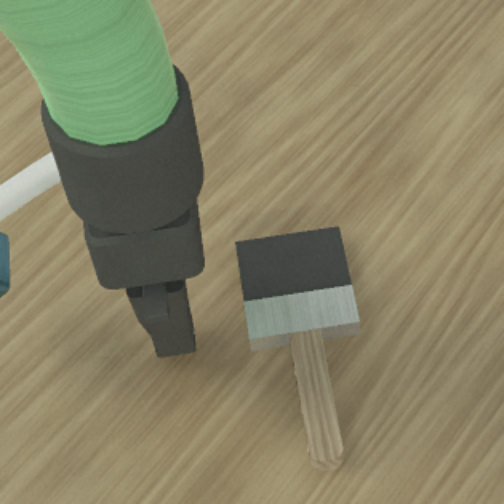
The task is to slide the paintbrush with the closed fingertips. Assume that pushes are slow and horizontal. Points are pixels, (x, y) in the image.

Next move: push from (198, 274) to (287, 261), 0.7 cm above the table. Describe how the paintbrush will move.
It slides, and turns clockwise by about 20° (seen from above).
